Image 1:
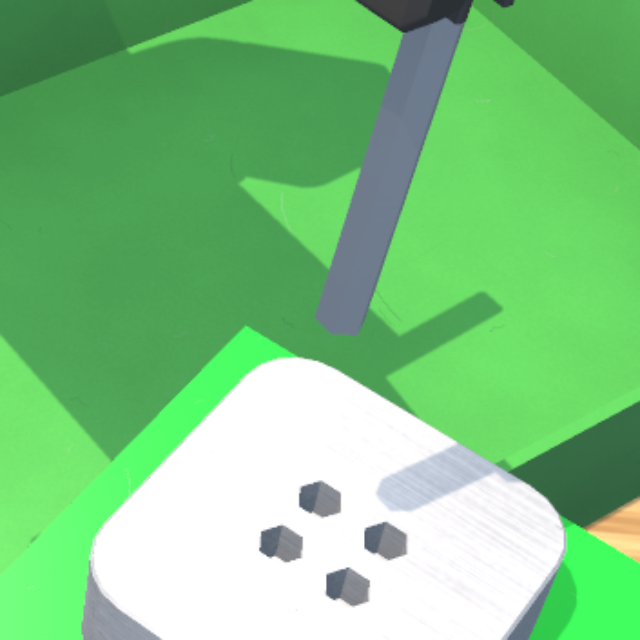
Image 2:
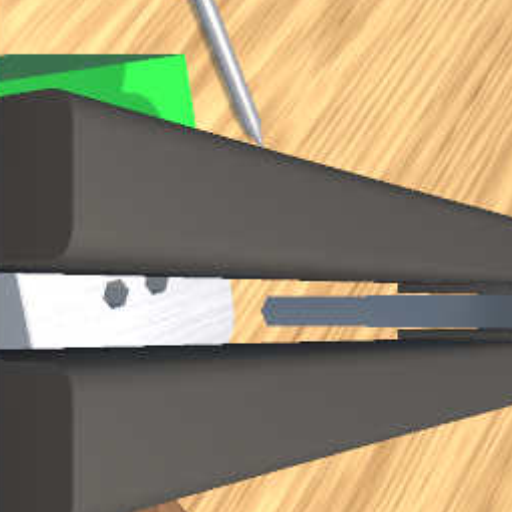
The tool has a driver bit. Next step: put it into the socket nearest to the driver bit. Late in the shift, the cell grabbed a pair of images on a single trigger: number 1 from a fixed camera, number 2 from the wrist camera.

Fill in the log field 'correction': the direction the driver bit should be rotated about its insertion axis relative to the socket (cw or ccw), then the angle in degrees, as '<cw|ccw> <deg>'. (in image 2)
ccw 17

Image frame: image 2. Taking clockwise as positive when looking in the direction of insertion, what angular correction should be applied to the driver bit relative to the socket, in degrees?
-17°

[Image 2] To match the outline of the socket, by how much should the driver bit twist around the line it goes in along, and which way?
Anticlockwise, 17°.

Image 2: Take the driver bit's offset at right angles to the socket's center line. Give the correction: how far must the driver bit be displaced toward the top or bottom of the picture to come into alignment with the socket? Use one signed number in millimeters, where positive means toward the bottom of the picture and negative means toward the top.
+1.1 mm

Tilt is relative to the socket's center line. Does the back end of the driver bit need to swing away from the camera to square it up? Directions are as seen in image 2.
Yes

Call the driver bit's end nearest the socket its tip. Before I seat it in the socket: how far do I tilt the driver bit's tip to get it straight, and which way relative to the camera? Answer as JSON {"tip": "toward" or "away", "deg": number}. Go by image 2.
{"tip": "toward", "deg": 2}

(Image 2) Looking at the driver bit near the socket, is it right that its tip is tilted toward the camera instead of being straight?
No

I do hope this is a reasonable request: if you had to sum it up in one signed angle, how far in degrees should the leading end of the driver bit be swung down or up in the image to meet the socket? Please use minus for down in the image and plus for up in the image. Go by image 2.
+6°

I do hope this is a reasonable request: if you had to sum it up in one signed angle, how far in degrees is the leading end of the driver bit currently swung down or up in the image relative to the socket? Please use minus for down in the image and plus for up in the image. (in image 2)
-6°

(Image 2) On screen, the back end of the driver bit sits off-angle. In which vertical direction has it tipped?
Up
